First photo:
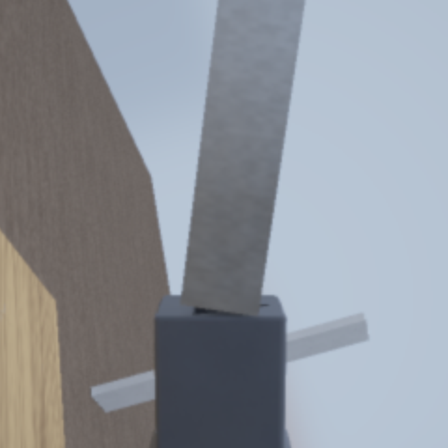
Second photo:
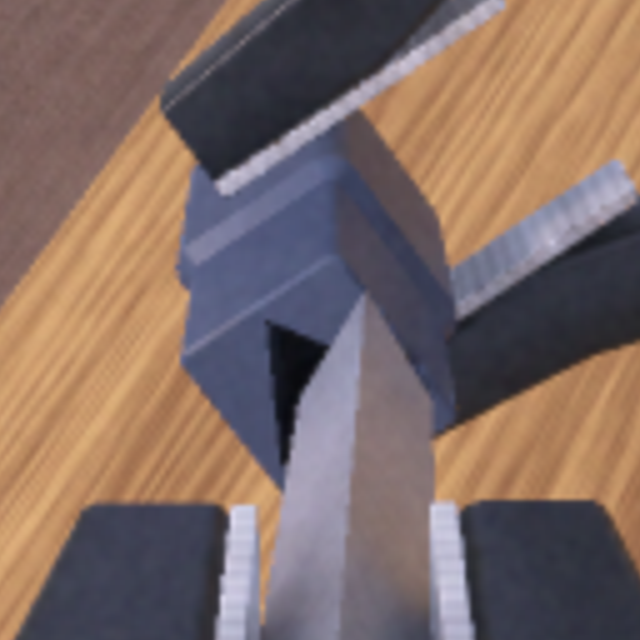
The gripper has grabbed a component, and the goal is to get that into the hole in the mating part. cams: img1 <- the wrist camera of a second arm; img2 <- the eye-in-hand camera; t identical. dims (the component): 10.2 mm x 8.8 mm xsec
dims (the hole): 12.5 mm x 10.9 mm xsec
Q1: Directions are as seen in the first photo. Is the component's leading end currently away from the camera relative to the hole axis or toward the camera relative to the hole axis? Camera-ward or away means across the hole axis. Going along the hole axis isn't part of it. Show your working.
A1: The first photo: leading end at (221, 305), hole at (220, 305)
The second photo: leading end at (365, 362), hole at (319, 389)
Let g be the gap along the axis, d the offset away from the first photo's camera, and s the offset to the right in the first photo
s ≈ 0.1 mm
In the first photo it looks 0.0 mm out along the axis: 0.98 g + 0.2 d = 0.0
In the second photo it looks 3.6 mm across the axis (right is positive): -0.83 d - 0.56 s = 3.6
Solving: g = 0.9 mm, d = -4.4 mm
So: toward
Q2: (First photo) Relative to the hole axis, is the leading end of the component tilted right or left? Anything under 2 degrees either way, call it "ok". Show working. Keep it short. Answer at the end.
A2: Leading end at (221, 305)
30 mm back along its center line: (253, 70)
If it were straight, that would be at (221, 68)
The difference has a component of 31.9 px right
At about 8.1 px/mm, that's 31.9 / 8.1 = 3.9 mm
Its tail end leans asin(3.9 / 30) = 7° that way, so its leading end points left
So: left
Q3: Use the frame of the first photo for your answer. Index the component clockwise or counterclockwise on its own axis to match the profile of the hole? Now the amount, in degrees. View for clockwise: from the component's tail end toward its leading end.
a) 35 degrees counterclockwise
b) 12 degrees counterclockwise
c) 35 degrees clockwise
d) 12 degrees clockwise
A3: a
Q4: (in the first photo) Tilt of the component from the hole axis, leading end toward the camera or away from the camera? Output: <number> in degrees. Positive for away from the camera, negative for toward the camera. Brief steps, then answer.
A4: If it were straight, the component would be seen about 78° from end-on
It's seen about 76° from end-on
Its tail end leans 78 - 76 = 2° toward the camera, so its leading end points away from the camera
So: 2
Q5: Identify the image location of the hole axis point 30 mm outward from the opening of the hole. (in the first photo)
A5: (220, 78)
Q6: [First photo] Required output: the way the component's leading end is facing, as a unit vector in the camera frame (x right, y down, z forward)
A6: [-0.13, 0.97, 0.22]
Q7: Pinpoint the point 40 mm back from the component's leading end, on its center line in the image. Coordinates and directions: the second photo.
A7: (352, 551)
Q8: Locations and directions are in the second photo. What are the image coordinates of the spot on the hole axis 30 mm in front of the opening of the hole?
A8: (323, 580)
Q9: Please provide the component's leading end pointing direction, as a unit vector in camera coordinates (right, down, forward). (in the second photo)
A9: [0.01, -0.15, 0.99]
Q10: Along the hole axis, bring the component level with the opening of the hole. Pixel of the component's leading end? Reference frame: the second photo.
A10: (365, 358)
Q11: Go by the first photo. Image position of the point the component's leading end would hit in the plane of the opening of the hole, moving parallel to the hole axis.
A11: (221, 312)
